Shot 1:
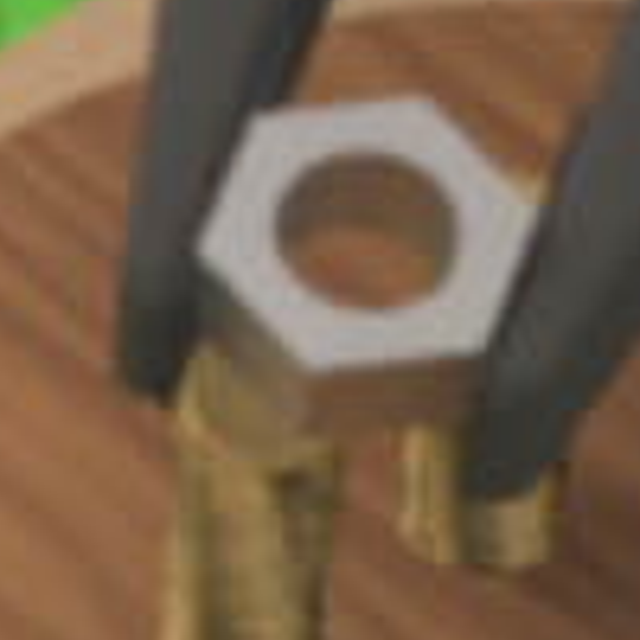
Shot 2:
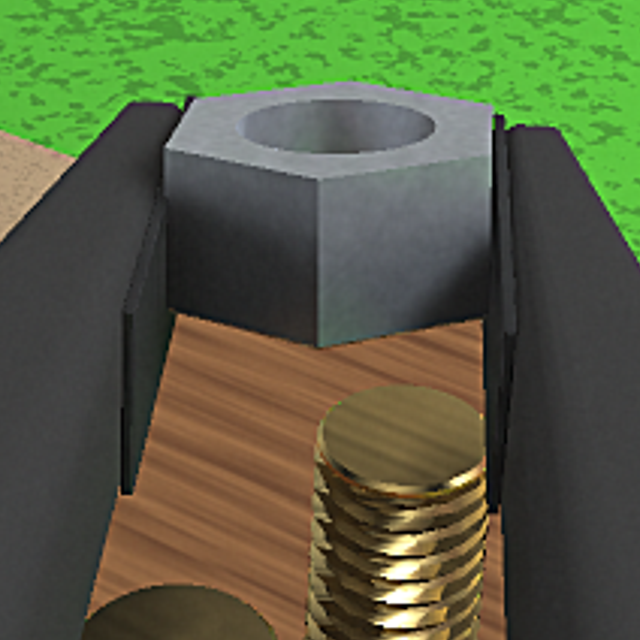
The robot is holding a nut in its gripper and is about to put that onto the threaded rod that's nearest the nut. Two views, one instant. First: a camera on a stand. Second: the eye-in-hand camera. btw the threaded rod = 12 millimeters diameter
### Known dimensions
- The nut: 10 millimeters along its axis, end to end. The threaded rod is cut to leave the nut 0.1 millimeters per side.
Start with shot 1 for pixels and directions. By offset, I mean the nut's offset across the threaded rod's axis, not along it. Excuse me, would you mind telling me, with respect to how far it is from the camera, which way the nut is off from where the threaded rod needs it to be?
Too near the camera

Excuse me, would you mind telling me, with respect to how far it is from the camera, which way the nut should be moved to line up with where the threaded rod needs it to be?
Farther from the camera

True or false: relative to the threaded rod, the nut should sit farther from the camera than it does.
True

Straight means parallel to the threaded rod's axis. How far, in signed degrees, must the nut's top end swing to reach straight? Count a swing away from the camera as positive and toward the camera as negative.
+11°

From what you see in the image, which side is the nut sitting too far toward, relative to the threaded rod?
The right

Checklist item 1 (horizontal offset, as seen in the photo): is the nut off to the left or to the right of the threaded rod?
Right

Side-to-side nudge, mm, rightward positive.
-5 mm
